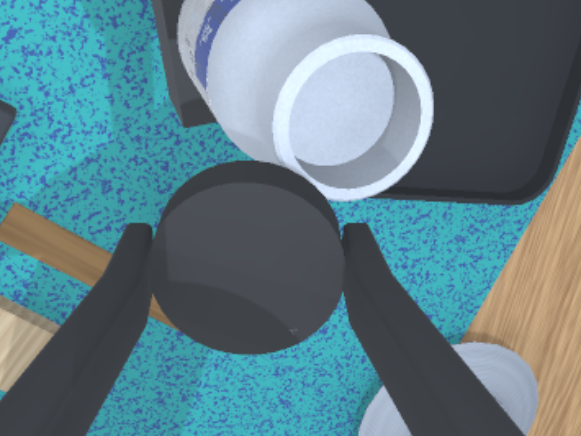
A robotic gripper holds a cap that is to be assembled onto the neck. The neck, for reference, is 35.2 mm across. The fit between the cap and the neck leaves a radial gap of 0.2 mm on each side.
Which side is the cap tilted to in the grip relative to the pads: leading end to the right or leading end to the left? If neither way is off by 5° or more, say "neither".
neither
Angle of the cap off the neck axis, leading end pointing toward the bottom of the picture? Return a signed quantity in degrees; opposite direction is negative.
-1
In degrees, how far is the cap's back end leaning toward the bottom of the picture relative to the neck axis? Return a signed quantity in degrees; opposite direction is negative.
1
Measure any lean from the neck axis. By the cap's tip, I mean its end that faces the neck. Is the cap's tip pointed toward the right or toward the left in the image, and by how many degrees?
Toward the right, 14°
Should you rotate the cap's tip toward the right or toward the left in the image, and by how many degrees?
Toward the left, 14°
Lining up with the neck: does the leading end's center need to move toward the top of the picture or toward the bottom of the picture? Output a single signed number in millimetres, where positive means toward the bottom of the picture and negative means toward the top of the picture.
-23
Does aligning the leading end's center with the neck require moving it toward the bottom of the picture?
no
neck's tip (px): [356, 123]
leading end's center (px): [249, 247]
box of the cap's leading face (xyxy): [157, 159, 341, 324]
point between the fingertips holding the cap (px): [248, 251]
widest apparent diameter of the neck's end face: 168 px
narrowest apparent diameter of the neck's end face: 146 px
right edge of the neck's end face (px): [431, 117]
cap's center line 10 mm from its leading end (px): [247, 270]
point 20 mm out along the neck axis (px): [392, 153]
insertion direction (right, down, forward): [-0.23, -0.46, 0.86]
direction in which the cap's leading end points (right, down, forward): [0.01, -0.49, 0.87]
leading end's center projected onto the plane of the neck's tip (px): [244, 237]
